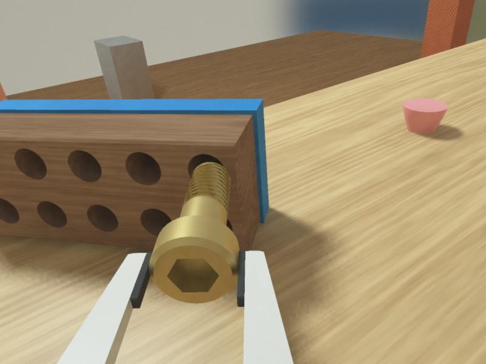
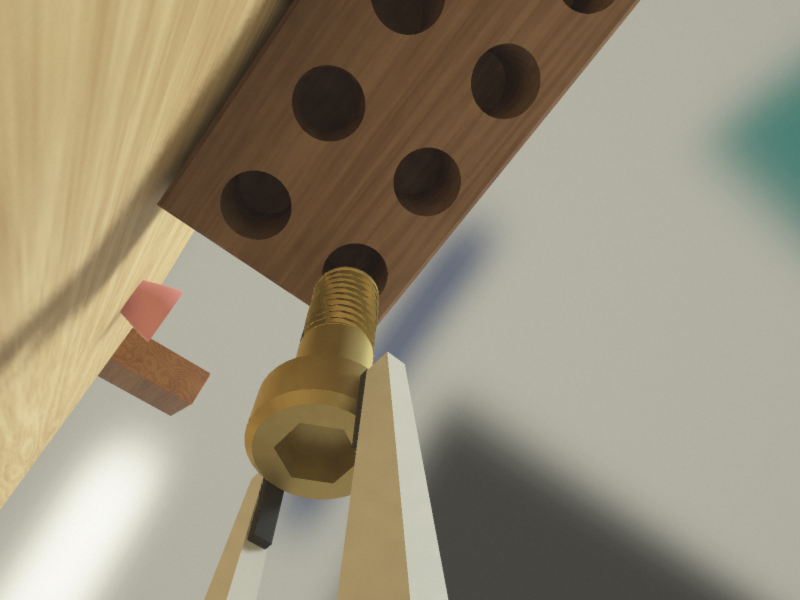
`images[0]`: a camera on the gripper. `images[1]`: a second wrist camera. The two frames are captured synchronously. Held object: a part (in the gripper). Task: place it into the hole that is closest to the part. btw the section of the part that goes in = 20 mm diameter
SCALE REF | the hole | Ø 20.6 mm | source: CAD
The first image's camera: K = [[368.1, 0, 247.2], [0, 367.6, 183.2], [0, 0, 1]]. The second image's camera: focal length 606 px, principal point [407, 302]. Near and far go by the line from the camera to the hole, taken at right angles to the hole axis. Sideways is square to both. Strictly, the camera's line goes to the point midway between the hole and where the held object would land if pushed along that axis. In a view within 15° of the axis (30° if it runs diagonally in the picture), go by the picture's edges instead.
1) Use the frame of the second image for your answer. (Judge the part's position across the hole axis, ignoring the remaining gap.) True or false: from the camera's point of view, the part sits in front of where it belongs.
False
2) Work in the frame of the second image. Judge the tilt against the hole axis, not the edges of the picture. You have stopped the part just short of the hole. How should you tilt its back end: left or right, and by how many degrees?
Right, 7.9°
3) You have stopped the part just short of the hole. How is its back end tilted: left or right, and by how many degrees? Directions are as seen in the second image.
Left, 7.9°
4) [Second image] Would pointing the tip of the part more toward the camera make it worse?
Yes
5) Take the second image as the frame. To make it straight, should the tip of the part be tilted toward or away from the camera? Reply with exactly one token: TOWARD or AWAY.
AWAY
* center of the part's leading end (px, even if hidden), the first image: [211, 178]
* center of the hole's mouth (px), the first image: [206, 171]
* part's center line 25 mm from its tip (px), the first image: [205, 206]
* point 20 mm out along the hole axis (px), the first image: [193, 192]
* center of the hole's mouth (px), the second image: [355, 275]
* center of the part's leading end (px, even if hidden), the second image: [347, 294]
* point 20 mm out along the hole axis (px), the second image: [357, 296]
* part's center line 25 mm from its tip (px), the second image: [338, 340]
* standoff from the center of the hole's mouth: 6.9 mm
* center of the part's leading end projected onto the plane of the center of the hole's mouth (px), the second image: [346, 286]
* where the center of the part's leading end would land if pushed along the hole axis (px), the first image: [215, 172]
